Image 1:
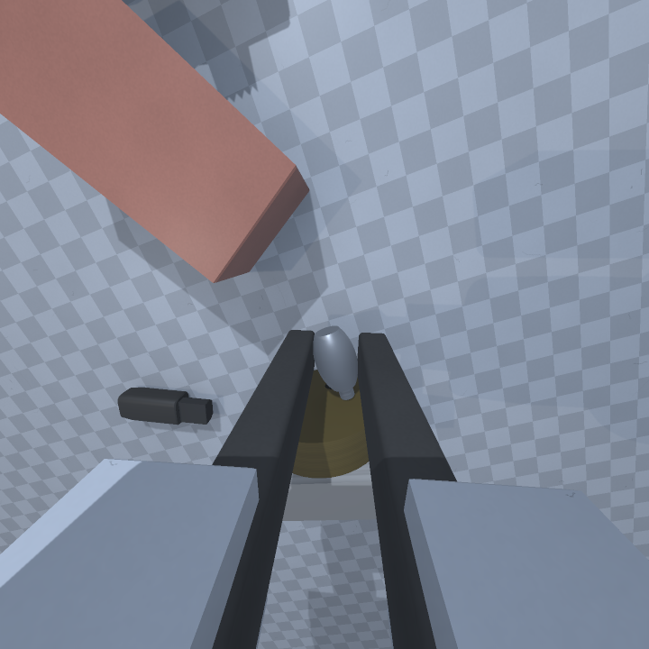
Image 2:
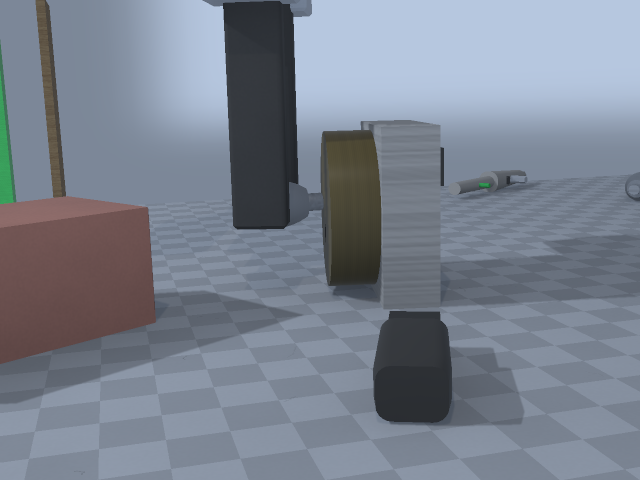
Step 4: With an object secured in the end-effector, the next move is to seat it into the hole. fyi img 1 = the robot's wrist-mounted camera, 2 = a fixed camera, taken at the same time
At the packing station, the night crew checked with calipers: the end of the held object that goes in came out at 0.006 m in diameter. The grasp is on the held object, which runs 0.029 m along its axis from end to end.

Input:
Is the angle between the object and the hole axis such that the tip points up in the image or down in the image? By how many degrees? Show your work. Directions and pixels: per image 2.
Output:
Tip at (321, 201)
10 mm back along its center line: (292, 203)
If it were straight, that would be at (292, 202)
The difference has a component of 1.0 px down in the image
At about 2.95 px/mm, that's 1.0 / 2.95 = 0.3 mm
Its rear end leans asin(0.3 / 10) = 2° that way, so its tip points up in the image
Final answer: Up, 2°
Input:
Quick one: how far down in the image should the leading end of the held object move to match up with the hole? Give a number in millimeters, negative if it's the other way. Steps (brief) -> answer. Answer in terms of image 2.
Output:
Tip at (321, 201), hole at (325, 233)
Gap along the axis ≈ 0.7 mm
Pushed straight in, it lands at (323, 201)
Its miss has a component of 32.1 px up in the image
Scale that way ≈ 2.96 px/mm
Offset = 32.1 / 2.96 = 10.8 mm
Final answer: 10.8
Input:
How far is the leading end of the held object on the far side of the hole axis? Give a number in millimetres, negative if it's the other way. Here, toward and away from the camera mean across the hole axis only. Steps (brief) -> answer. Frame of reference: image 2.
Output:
Image 2: tip at (321, 201), hole at (325, 233)
Image 1: tip at (347, 395), hole at (331, 385)
Let g be the gap along the axis, d the offset away from image 2's camera, and s the offset downward in image 2
s ≈ -10.9 mm
In image 2 it looks 1.0 mm out along the axis: 1.0 g + 0.06 d = 1.0
In image 1 it looks 5.9 mm across the axis (right is positive): 1.0 d - 0.06 s = 5.9
Solving: g = 0.7 mm, d = 5.2 mm
Final answer: 5.2
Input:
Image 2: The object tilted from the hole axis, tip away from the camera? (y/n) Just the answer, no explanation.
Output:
Yes
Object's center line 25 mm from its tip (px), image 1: (330, 341)
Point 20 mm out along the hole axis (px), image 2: (265, 235)
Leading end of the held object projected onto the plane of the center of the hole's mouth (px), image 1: (347, 397)
